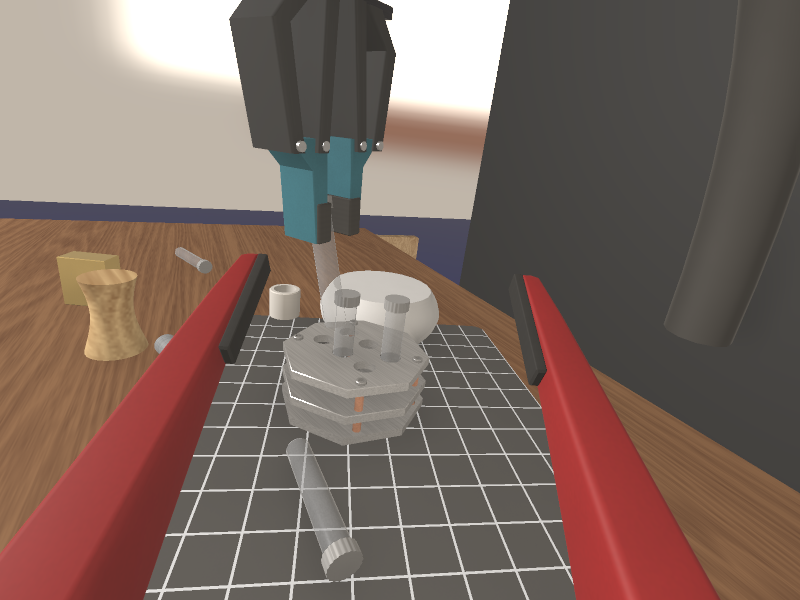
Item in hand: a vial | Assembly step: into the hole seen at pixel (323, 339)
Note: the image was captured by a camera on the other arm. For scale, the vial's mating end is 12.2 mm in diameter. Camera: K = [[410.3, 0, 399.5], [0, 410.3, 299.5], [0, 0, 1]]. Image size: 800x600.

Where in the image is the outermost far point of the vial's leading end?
(336, 322)
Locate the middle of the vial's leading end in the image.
(335, 325)
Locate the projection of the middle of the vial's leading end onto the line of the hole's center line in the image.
(325, 303)
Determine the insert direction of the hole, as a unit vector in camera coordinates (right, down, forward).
[-0.12, 0.93, 0.35]
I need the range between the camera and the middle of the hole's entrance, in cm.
27.7 cm
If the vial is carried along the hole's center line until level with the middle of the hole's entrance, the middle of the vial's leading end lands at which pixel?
(333, 364)
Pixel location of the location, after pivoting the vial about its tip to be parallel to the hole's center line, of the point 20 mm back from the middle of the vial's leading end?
(338, 292)
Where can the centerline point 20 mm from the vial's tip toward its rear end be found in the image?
(330, 291)
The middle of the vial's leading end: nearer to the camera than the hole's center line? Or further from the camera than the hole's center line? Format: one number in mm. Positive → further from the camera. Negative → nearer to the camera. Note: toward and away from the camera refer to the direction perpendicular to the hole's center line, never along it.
-33
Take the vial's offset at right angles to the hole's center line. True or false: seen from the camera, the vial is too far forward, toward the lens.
True
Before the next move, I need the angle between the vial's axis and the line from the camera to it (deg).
74°
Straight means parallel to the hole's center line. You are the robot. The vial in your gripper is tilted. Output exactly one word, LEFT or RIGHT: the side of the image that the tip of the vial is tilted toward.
RIGHT
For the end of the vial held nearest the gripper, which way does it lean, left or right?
left
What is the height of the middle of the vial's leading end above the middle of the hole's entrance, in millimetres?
26 mm
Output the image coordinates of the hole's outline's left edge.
(313, 338)
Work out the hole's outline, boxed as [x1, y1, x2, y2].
[313, 334, 333, 343]
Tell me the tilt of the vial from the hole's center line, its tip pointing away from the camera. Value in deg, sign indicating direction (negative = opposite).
-9
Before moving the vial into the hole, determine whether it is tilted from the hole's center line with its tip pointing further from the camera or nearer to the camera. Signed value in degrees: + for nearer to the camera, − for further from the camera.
9
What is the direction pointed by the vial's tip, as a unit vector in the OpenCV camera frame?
[0.10, 0.97, 0.23]
